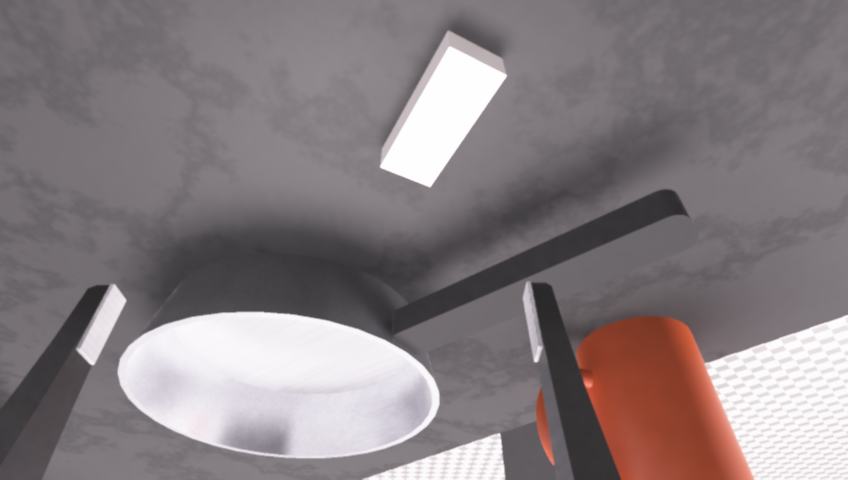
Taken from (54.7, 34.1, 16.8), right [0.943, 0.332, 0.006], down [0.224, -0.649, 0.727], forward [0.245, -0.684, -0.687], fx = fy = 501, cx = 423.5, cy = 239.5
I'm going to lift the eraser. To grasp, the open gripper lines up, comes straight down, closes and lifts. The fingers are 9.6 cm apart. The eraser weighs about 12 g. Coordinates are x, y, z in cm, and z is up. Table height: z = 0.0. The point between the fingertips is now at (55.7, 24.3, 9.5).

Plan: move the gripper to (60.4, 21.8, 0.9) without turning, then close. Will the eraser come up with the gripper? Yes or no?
No

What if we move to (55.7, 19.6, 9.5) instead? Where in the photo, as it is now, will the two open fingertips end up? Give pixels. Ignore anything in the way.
(133, 382) and (451, 380)

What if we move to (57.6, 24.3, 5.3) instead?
(246, 194) and (561, 193)

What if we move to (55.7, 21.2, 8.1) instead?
(148, 314) and (468, 313)
